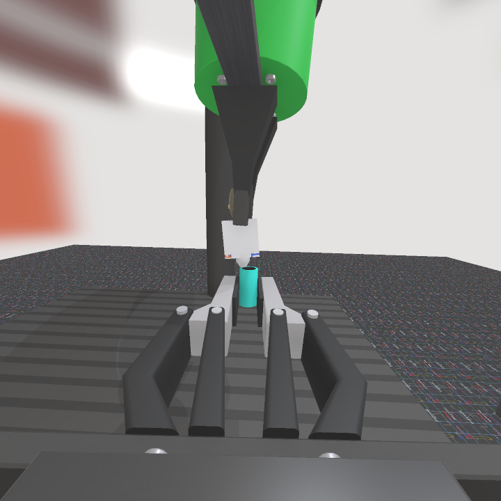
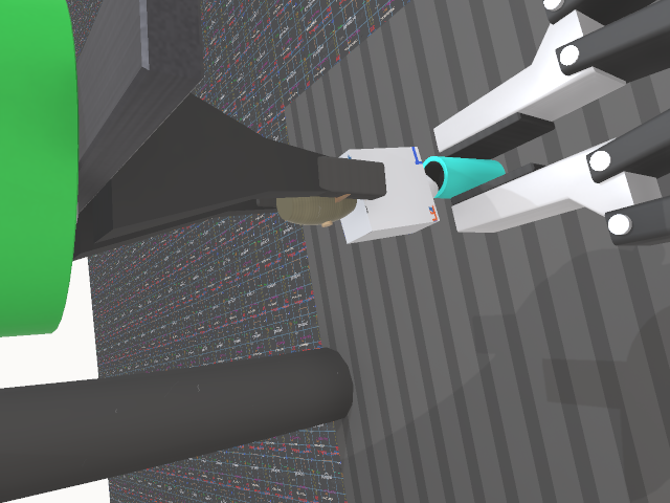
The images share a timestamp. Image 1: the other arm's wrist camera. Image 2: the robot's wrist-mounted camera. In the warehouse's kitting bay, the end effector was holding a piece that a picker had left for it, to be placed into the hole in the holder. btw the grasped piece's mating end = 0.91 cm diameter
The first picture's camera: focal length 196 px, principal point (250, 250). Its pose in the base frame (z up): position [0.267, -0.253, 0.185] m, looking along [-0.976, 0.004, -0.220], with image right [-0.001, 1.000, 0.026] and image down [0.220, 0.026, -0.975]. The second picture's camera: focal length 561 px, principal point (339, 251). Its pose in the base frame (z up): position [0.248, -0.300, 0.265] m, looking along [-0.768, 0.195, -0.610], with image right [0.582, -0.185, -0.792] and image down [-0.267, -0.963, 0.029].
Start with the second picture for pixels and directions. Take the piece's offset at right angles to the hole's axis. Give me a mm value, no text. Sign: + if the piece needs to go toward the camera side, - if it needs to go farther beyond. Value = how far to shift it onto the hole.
-1.4
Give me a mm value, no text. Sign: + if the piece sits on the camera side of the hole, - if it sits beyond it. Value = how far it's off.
1.4
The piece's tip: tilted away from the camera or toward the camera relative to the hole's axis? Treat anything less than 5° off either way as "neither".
neither
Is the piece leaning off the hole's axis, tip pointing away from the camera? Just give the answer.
yes
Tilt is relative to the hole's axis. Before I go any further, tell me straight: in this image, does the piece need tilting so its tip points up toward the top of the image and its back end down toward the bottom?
No
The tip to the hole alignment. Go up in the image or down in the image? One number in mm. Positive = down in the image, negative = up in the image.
-3.3
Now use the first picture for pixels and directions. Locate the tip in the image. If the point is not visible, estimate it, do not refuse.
(243, 266)
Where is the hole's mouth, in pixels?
(248, 268)
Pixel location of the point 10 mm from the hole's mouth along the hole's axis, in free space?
(249, 253)
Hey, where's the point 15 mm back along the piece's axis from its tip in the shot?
(241, 243)
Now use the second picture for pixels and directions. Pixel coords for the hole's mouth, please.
(432, 177)
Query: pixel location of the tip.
(432, 188)
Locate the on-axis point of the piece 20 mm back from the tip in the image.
(378, 194)
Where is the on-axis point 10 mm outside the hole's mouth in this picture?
(405, 176)
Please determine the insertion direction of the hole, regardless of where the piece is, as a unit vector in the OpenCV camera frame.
[0.83, -0.04, 0.55]
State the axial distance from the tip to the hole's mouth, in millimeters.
1.0
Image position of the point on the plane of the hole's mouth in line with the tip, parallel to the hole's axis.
(435, 189)
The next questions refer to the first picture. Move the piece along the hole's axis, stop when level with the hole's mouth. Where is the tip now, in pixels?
(243, 268)
